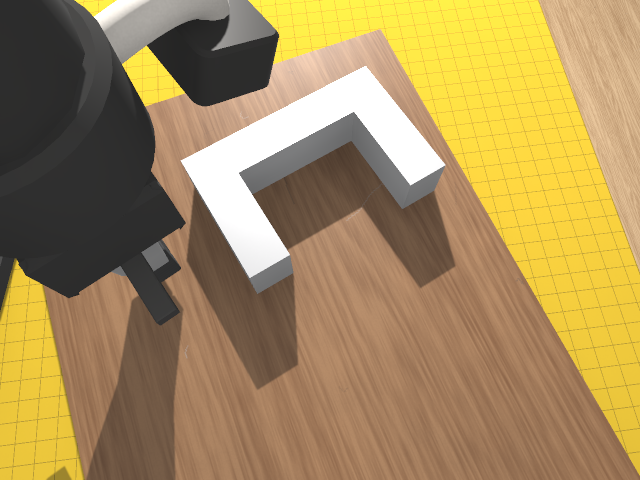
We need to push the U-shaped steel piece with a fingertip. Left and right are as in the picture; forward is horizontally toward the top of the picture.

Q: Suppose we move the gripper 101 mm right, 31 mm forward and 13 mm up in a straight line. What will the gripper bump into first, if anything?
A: The U-shaped steel piece
